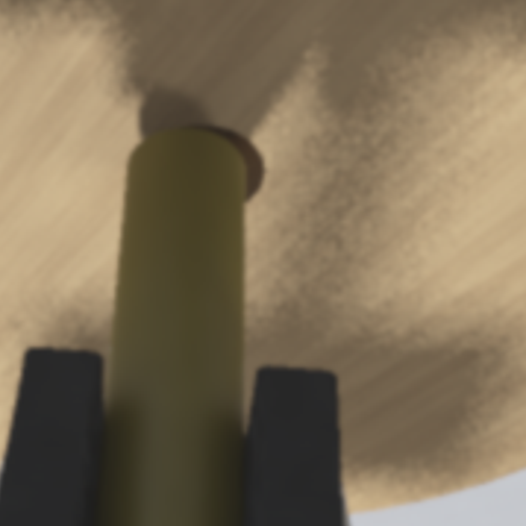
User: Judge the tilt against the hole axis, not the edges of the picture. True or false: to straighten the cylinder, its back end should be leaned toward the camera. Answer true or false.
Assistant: true
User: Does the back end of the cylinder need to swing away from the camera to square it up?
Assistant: No
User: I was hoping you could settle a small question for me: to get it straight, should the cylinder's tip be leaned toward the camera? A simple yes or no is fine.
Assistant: No
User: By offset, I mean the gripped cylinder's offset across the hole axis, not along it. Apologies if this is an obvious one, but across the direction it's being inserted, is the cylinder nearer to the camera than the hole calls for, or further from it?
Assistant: nearer
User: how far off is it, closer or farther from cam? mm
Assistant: closer, 5.4 mm
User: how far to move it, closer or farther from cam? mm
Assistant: farther, 5.4 mm
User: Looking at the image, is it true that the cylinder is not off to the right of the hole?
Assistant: Yes
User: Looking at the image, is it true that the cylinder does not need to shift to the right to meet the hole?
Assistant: No
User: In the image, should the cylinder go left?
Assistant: No
